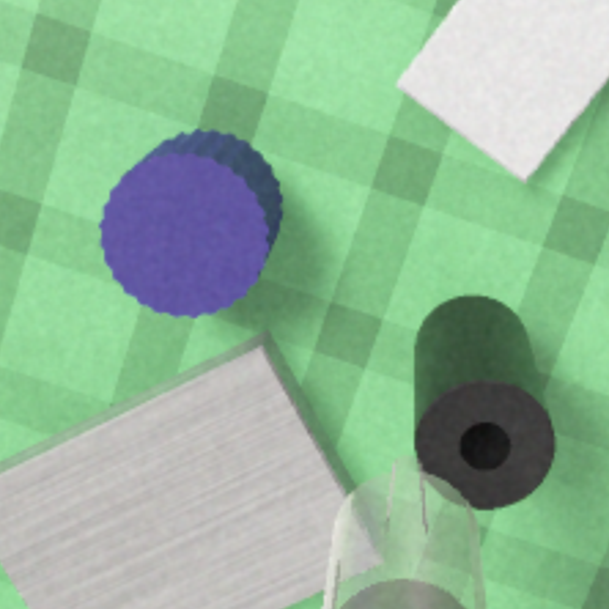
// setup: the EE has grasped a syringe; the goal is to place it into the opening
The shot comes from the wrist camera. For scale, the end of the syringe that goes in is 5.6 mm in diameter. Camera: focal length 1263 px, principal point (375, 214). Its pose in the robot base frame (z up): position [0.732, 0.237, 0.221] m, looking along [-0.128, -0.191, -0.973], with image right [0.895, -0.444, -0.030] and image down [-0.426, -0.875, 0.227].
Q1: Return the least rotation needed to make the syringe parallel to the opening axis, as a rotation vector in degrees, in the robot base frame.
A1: [0, 0, 0]
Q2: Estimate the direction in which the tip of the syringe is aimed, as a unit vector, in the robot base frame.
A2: [0.00, -0.01, -1.00]
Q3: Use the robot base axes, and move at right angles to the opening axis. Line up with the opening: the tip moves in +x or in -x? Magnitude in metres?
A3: 0.011 m +x
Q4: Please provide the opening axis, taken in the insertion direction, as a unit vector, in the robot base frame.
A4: [0.00, 0.00, -1.00]
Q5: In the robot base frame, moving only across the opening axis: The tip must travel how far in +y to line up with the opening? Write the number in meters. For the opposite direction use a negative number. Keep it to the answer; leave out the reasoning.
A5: -0.005
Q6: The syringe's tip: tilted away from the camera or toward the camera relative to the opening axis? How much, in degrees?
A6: 0°
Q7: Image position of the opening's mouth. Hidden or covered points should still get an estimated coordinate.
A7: (485, 446)
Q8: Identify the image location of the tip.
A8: (407, 469)
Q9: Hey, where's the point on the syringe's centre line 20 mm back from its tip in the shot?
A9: (406, 534)
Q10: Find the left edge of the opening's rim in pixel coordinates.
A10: (459, 447)
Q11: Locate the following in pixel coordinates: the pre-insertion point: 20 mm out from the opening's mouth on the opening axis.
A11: (493, 506)
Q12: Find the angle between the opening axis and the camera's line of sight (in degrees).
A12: 24
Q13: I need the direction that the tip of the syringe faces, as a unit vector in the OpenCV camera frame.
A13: [0.03, -0.22, 0.97]
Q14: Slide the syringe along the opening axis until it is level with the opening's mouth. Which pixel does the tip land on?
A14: (407, 448)
